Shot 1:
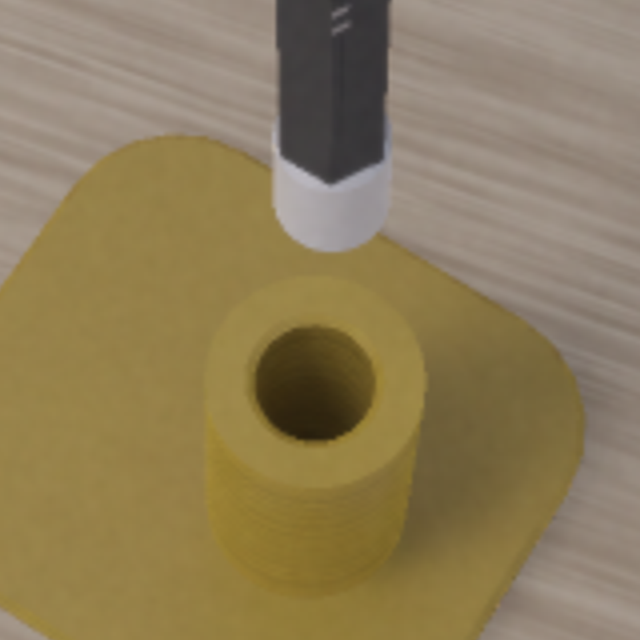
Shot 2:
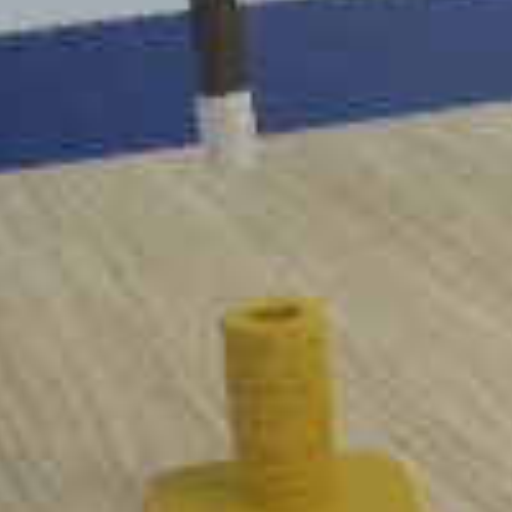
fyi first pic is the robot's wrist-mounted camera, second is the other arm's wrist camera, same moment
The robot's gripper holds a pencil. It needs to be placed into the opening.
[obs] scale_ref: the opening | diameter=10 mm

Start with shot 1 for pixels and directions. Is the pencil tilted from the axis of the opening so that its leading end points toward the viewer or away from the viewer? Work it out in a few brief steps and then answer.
If it were straight, the pencil would be seen about 21° from end-on
It's seen about 23° from end-on
Its upper end leans 23 - 21 = 2° away from the viewer, so its leading end points toward the viewer
Answer: Toward
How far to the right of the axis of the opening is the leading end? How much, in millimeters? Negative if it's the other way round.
0.3
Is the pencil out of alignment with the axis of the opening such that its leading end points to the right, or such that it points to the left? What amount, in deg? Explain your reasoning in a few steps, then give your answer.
Leading end at (331, 203)
30 mm back along its center line: (334, 29)
If it were straight, that would be at (343, 45)
The difference has a component of 10.7 px to the left
At about 14.62 px/mm, that's 10.7 / 14.62 = 0.7 mm
Its upper end leans asin(0.7 / 30) = 1° that way, so its leading end points to the right
Answer: Right, 1 degree
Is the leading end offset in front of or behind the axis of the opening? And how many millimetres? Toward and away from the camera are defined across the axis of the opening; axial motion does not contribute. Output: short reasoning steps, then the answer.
Shot 1: leading end at (331, 203), opening at (315, 380)
Shot 2: leading end at (231, 168), opening at (272, 312)
Let g be the gap along the axis, d the offset away from shot 1's camera, and s the offset to the right in shot 1
s ≈ 0.3 mm
In shot 1 it looks 13.3 mm out along the axis: 0.31 g + 0.95 d = 13.3
In shot 2 it looks 23.8 mm out along the axis: 0.95 g - 0.16 d + 0.27 s = 23.8
Solving: g = 25.9 mm, d = 5.5 mm
Answer: Behind, 5.5 mm
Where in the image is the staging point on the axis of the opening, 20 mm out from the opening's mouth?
(321, 297)
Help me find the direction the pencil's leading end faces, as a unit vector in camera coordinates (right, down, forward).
[0.00, 0.49, 0.87]
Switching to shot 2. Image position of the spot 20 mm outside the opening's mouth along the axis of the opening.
(263, 197)
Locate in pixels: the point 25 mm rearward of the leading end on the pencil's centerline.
(214, 16)
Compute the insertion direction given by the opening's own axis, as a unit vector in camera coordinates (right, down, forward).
[0.07, 0.92, 0.39]
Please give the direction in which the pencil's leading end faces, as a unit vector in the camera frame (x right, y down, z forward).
[0.09, 0.90, 0.42]
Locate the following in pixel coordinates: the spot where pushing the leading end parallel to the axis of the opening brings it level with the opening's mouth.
(243, 319)
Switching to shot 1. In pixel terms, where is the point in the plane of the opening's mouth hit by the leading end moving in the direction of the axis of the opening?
(323, 316)
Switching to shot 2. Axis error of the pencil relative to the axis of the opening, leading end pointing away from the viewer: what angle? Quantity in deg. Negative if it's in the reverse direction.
2
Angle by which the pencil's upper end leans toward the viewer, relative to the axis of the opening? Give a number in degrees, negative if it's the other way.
2
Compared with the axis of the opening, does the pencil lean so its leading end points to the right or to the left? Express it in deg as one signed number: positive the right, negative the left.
1
